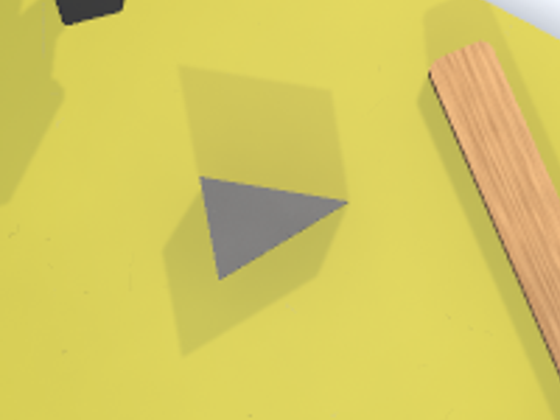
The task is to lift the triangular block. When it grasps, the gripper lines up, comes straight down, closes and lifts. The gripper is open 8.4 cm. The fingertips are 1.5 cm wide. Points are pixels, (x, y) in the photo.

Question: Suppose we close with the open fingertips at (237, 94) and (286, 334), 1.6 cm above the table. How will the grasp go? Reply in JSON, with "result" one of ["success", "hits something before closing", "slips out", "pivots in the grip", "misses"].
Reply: {"result": "success"}
